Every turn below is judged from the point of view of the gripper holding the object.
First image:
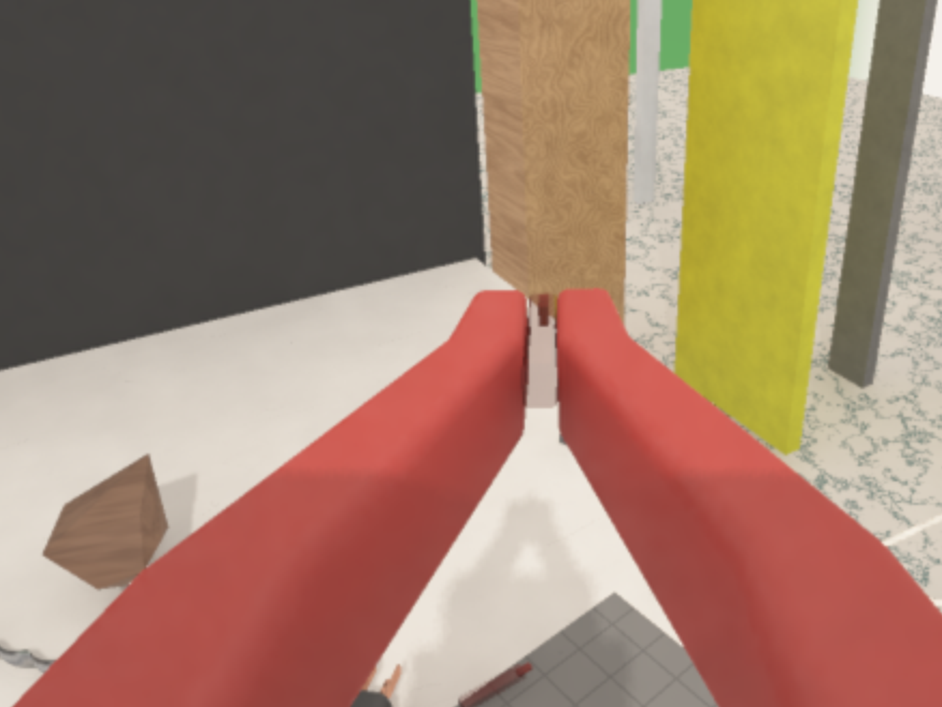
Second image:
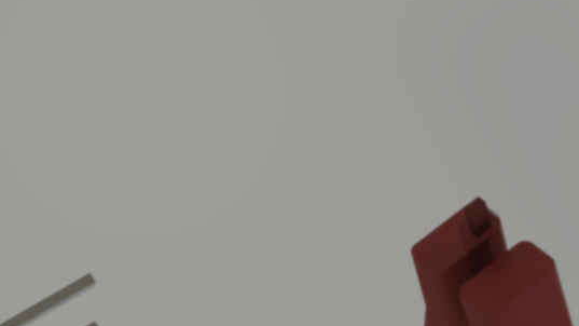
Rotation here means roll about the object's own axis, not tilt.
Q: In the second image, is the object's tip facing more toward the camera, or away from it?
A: Toward
